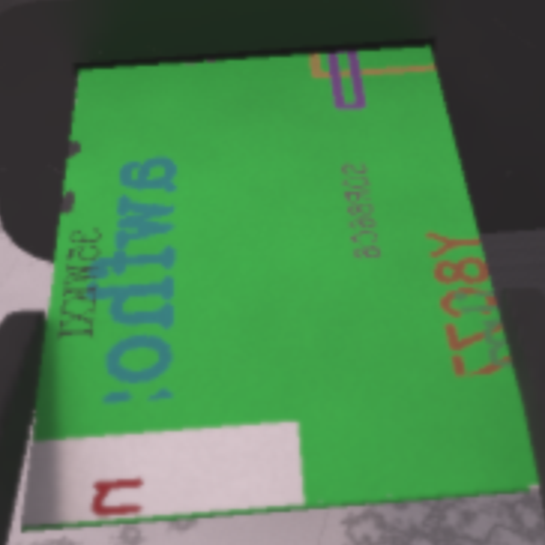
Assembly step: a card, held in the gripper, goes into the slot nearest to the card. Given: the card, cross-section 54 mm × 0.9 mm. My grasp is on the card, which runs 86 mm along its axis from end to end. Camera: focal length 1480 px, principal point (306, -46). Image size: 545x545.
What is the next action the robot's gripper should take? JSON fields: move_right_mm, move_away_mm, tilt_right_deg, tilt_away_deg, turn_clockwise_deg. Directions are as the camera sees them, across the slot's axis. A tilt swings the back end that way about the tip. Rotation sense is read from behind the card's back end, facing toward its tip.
{"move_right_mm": 0.2, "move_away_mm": 0.0, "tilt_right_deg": 0, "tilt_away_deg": 0, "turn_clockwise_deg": 0}
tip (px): (255, 60)
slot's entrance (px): (256, 58)
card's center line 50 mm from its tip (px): (269, 277)
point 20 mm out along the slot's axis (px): (262, 134)
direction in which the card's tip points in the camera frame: [-0.06, -0.48, 0.88]
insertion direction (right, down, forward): [-0.07, -0.48, 0.88]
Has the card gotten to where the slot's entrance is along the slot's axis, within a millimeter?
yes
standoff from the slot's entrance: 0.3 mm
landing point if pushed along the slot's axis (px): (255, 59)
